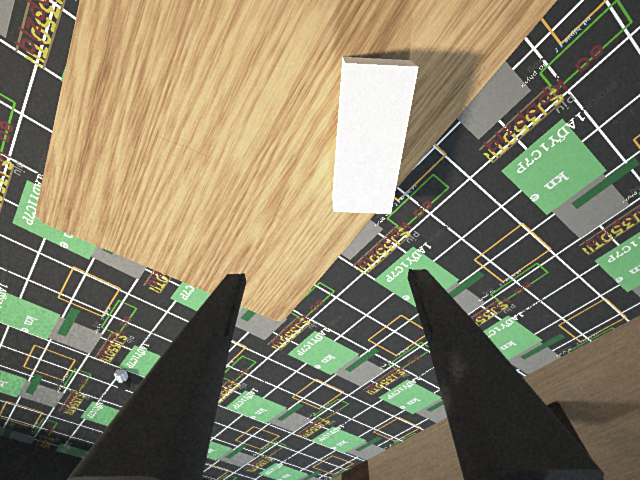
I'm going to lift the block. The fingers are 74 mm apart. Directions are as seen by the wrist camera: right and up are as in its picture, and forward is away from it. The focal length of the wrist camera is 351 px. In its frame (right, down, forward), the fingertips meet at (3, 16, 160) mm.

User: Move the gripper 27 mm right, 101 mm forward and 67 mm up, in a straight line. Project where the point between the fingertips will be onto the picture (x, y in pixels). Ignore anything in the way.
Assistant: (360, 171)

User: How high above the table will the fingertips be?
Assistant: 28 mm

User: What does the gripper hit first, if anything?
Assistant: Nothing

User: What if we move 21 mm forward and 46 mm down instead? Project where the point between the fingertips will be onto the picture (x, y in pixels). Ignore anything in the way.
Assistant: (325, 360)

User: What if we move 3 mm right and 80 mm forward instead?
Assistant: (328, 263)
